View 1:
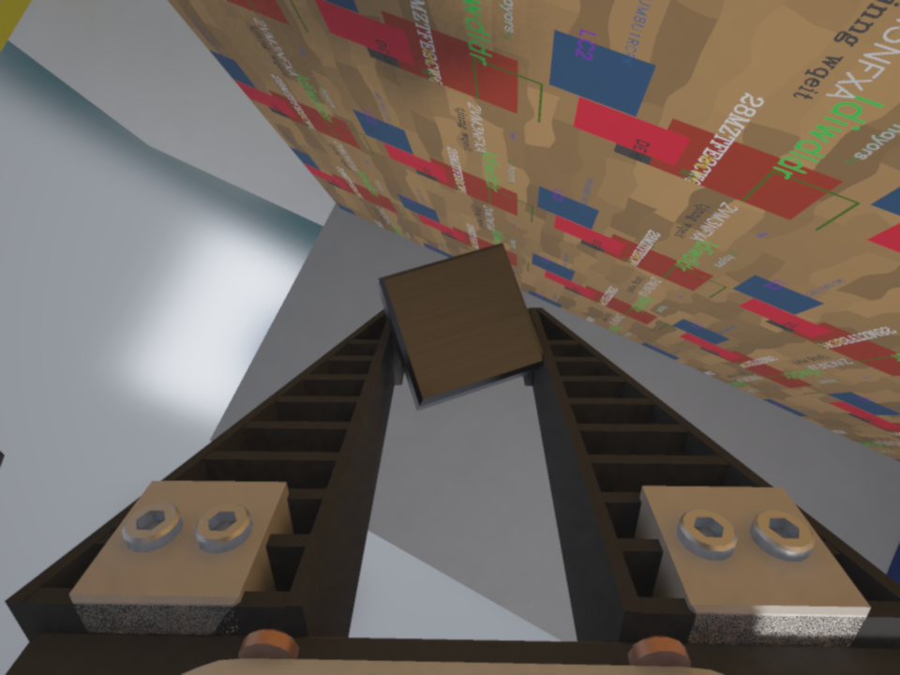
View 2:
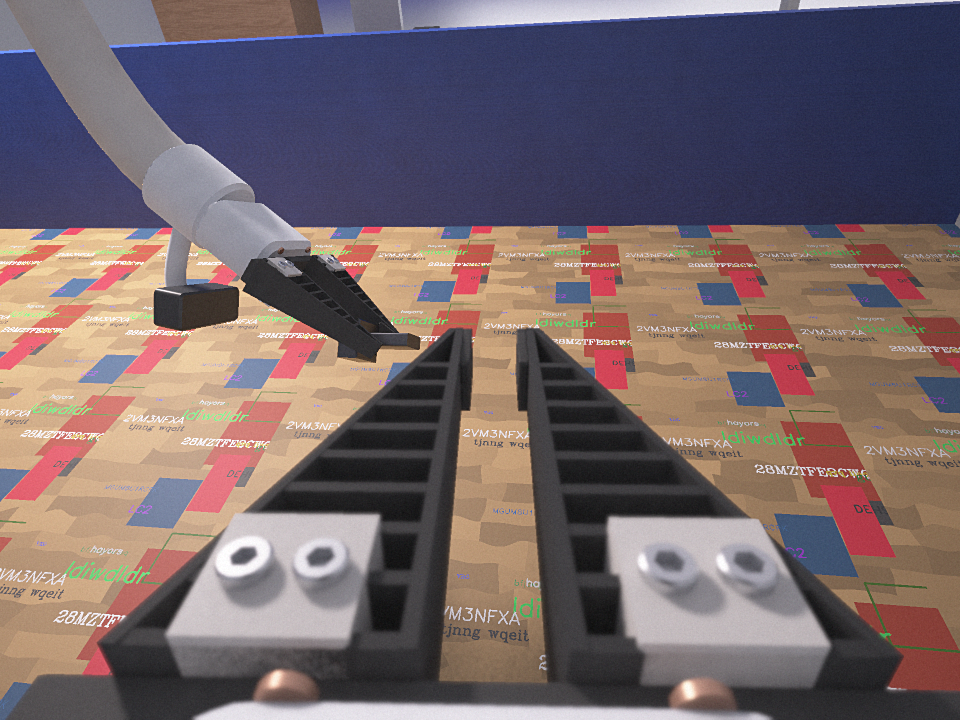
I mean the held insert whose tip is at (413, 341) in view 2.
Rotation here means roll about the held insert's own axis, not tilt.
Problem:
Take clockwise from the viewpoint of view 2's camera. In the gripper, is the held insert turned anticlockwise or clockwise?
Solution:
Clockwise
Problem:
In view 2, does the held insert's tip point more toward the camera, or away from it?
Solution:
Toward
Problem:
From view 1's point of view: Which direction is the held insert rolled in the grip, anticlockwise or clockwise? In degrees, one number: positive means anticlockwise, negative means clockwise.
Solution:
19
